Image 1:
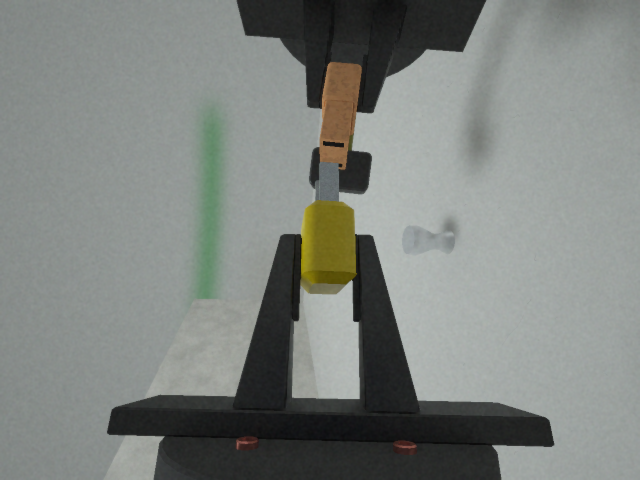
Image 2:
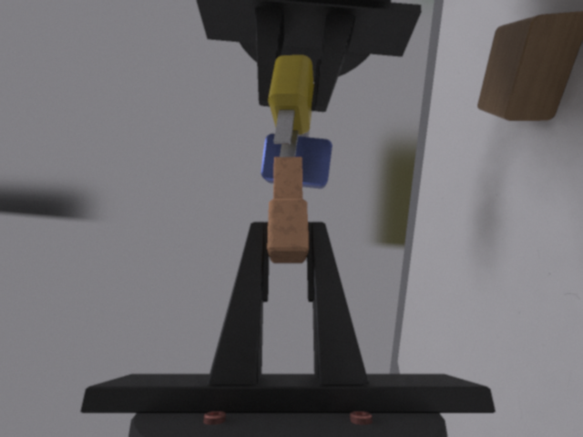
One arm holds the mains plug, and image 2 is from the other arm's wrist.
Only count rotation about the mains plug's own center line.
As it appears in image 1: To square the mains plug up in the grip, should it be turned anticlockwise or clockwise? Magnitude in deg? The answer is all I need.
anticlockwise, 8°
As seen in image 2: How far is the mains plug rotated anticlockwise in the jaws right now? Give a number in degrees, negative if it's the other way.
8
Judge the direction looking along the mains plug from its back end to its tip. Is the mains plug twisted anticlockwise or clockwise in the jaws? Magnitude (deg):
clockwise, 8°
